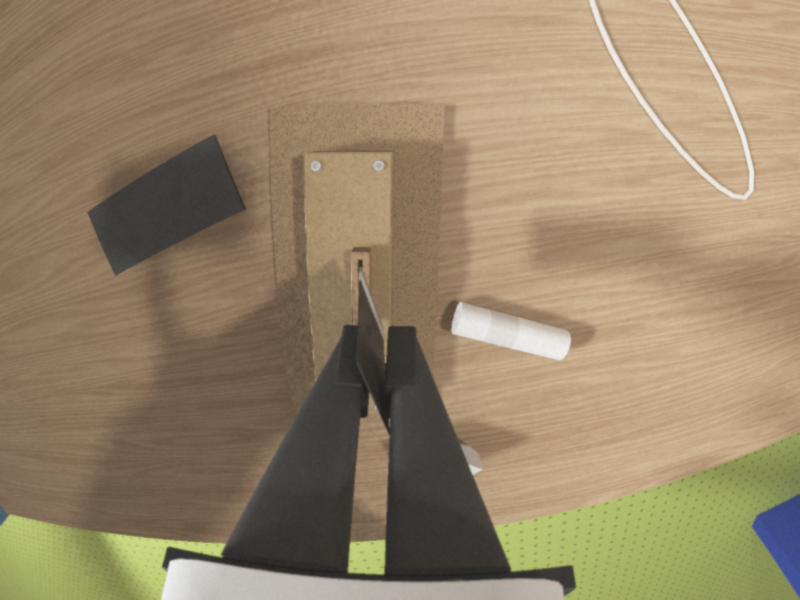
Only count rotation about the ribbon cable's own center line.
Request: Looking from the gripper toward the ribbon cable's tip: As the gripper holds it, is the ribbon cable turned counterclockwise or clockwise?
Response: Counterclockwise
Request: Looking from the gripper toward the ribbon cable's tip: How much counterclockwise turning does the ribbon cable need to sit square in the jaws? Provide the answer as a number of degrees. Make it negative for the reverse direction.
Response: -17
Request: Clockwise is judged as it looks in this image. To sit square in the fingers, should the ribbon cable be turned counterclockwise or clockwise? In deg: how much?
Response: 17° clockwise
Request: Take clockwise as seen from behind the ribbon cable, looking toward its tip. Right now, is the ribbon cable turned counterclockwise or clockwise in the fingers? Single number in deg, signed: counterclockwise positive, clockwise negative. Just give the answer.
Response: 17
